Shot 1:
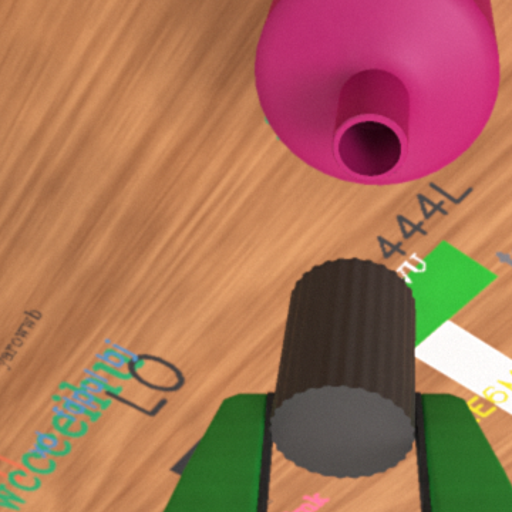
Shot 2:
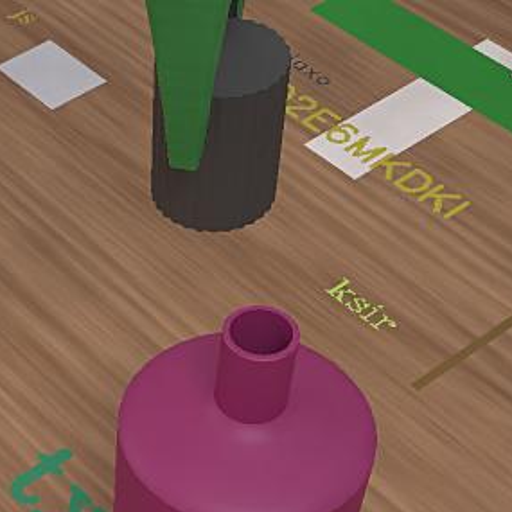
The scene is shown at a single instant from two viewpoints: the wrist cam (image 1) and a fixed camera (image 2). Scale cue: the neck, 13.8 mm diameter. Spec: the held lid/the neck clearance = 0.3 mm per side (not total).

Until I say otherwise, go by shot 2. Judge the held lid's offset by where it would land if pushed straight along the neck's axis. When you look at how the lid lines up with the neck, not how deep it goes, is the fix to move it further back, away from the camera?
No
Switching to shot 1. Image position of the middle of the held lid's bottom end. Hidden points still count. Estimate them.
[352, 306]
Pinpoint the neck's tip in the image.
[369, 149]
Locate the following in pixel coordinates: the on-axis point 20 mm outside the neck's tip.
[363, 213]
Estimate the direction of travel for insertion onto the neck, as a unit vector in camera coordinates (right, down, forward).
[0.07, -0.65, 0.75]
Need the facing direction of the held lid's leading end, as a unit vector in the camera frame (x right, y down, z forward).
[0.06, -0.68, 0.73]
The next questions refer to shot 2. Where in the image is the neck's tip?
[261, 331]
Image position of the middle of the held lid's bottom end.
[213, 190]
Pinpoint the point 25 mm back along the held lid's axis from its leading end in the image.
[222, 63]
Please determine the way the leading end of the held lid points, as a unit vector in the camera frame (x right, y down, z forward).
[0.09, 0.63, 0.77]
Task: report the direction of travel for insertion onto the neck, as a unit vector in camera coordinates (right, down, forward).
[0.06, 0.63, 0.77]
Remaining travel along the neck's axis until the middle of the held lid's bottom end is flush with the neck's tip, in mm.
30 mm
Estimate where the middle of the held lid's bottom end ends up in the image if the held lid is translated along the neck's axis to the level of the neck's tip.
[199, 316]
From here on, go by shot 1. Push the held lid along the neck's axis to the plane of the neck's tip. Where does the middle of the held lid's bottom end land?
[362, 202]
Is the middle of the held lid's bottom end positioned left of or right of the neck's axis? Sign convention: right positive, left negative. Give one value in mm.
0
